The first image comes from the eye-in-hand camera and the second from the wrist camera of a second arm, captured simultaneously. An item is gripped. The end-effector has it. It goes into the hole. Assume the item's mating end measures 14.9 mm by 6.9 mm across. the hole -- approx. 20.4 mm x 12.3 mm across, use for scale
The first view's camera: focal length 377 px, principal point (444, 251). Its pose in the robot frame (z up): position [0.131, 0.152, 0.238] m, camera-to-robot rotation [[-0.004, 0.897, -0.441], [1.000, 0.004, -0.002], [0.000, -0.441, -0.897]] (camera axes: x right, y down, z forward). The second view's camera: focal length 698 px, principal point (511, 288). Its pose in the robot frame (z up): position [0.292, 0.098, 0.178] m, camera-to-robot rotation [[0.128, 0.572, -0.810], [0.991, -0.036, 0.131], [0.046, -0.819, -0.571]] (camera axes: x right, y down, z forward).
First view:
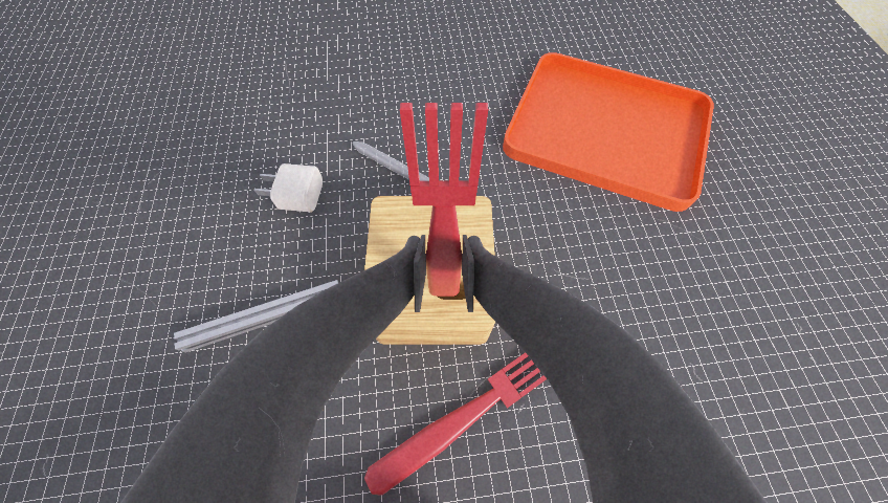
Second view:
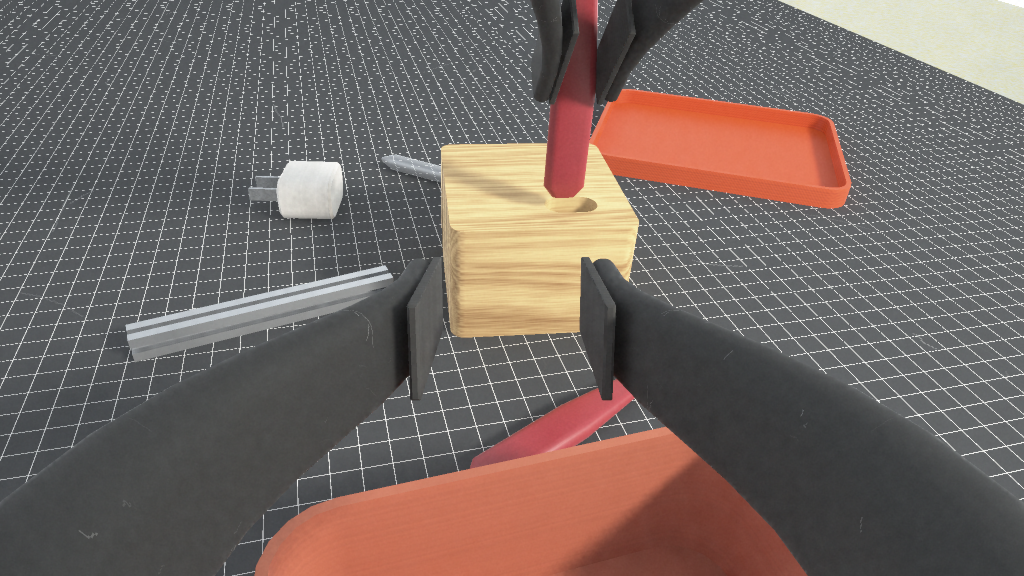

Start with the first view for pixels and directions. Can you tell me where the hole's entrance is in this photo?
(452, 288)
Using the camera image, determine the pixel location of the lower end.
(443, 292)
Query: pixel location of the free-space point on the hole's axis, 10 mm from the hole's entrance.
(453, 281)
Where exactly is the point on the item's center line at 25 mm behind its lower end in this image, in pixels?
(443, 273)
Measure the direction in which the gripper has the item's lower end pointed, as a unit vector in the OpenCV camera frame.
[0.00, 0.42, 0.91]
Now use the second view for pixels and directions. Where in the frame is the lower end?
(562, 195)
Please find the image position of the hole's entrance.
(570, 204)
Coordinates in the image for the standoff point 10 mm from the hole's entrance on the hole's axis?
(573, 180)
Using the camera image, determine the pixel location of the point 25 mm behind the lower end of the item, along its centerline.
(569, 131)
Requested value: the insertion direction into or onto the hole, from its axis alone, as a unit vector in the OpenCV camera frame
[-0.05, 0.82, 0.57]
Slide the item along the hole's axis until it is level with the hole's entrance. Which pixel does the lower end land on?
(561, 210)
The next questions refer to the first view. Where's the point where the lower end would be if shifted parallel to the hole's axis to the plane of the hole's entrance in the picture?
(443, 296)
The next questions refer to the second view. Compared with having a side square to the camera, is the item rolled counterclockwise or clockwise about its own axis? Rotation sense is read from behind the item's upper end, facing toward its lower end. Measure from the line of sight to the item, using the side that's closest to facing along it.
Counterclockwise
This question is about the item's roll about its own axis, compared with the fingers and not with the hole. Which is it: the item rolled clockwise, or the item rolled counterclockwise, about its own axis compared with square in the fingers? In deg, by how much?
0.0°
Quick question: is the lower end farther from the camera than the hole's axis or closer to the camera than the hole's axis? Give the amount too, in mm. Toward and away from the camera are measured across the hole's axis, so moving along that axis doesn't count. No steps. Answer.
5.3 mm closer
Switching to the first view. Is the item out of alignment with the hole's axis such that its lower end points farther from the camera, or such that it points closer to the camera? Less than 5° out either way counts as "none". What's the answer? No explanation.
none
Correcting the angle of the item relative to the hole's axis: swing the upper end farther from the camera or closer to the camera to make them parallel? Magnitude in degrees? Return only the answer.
1.2° farther
